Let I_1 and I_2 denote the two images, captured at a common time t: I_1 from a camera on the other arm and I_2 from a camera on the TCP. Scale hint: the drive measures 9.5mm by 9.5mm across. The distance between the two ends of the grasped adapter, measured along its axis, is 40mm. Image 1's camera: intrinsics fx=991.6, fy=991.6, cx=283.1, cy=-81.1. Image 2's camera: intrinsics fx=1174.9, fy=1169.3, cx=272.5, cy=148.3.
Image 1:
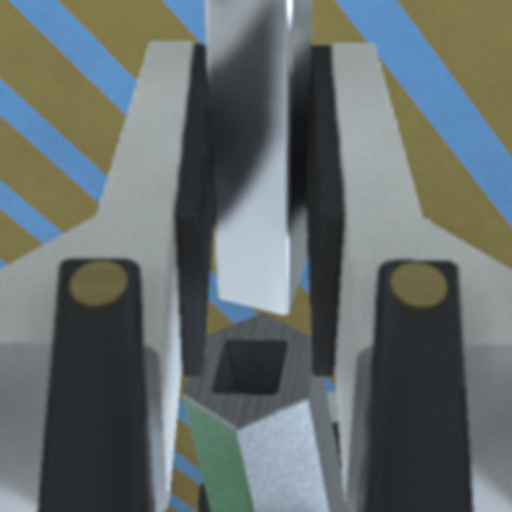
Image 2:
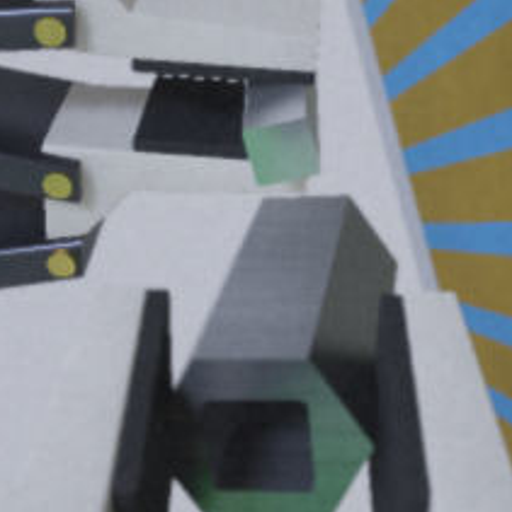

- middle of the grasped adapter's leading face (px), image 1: (250, 366)
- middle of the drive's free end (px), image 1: (262, 276)
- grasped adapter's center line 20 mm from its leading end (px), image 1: (271, 462)
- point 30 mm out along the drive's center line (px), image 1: (263, 413)
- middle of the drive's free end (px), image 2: (282, 152)
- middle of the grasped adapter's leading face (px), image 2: (312, 263)
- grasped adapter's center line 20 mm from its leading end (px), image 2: (289, 341)
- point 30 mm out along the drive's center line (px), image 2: (280, 273)
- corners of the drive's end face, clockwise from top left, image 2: (241, 130), (307, 117), (322, 174), (257, 187)
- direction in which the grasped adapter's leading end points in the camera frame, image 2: [0.15, -0.33, 0.93]
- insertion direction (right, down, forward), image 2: [0.01, -0.48, 0.88]
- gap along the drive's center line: 24.7 mm
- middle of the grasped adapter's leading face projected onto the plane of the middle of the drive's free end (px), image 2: (309, 166)
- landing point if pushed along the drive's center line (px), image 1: (248, 251)

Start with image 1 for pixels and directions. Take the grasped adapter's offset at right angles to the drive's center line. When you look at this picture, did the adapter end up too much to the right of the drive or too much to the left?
left

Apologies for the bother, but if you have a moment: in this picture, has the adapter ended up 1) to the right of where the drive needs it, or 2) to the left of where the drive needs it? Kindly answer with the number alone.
2

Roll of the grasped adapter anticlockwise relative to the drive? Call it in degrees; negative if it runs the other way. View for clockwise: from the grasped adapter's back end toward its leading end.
-7.4

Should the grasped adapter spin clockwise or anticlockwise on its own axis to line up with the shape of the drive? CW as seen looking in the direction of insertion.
anticlockwise

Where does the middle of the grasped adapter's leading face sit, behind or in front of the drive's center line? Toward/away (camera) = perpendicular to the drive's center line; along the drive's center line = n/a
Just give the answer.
behind

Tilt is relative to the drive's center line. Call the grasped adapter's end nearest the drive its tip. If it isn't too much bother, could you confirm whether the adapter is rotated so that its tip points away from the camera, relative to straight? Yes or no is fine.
Yes

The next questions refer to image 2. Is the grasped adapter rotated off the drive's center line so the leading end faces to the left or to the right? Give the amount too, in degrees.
8.0 deg right

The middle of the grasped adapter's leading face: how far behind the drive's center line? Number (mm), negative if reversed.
2.2
